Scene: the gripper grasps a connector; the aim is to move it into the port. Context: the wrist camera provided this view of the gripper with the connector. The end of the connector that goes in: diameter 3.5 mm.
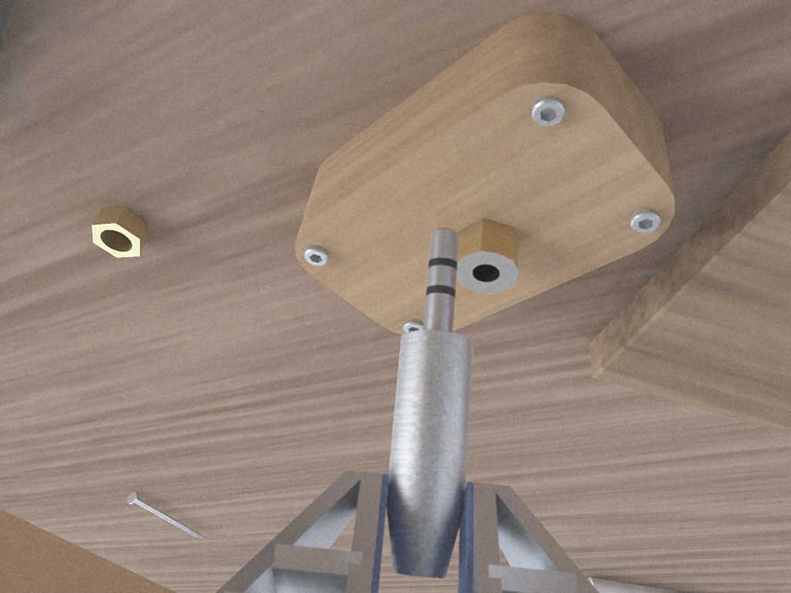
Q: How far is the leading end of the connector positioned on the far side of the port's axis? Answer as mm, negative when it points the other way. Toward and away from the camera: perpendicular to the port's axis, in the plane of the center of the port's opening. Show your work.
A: Leading end at (445, 231), port at (486, 273)
Gap along the axis ≈ 10.0 mm
Pushed straight in, it lands at (452, 177)
Its miss has a component of 92.0 px towards the camera
Scale that way ≈ 4.97 px/mm
Offset = 92.0 / 4.97 = 18.5 mm
=> -18.5

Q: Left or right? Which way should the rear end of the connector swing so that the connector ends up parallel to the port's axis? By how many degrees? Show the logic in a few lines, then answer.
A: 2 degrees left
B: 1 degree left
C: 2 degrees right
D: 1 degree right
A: Leading end at (445, 231)
30 mm back along its center line: (426, 481)
If it were straight, that would be at (417, 453)
The difference has a component of 8.9 px right
At about 9.72 px/mm, that's 8.9 / 9.72 = 0.9 mm
Its rear end leans asin(0.9 / 30) = 2° that way, so its leading end points left
=> A

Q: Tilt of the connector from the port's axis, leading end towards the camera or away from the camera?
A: towards

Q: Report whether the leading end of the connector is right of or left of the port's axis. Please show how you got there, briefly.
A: Leading end at (445, 231), port at (486, 273)
Gap along the axis ≈ 10.0 mm
Pushed straight in, it lands at (452, 177)
Its miss has a component of 42.5 px left
Scale that way ≈ 7.05 px/mm
Offset = 42.5 / 7.05 = 6.0 mm
=> left

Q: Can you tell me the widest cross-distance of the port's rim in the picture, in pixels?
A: 28 px

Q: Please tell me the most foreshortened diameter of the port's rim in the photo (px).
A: 18 px

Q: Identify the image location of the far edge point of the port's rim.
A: (484, 282)

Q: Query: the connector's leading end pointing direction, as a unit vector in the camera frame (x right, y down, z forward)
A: [0.09, -0.94, 0.32]
